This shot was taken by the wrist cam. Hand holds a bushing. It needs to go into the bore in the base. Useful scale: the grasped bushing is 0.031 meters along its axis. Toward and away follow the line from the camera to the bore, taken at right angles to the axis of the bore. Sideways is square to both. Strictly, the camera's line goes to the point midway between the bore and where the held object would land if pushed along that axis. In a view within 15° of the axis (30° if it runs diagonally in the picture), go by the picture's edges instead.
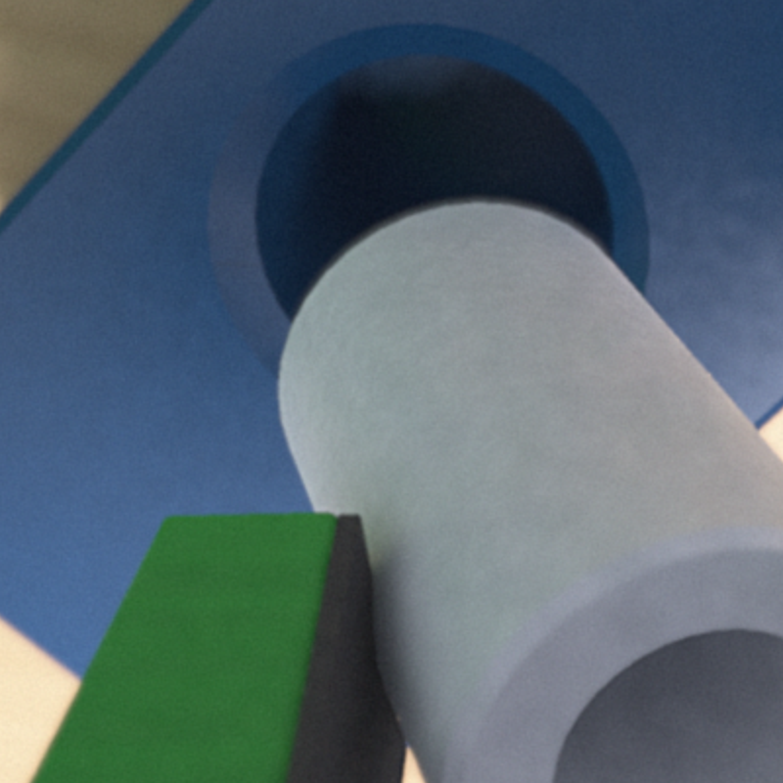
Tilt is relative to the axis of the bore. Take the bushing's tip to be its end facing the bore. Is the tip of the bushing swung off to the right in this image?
No.

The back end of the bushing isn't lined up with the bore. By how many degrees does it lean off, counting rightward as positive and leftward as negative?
+21.6°

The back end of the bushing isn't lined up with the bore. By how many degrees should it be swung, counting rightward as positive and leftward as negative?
-21.6°

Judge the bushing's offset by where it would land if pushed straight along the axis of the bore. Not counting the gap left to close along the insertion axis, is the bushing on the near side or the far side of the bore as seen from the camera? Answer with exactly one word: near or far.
far

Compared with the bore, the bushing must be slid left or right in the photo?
Left
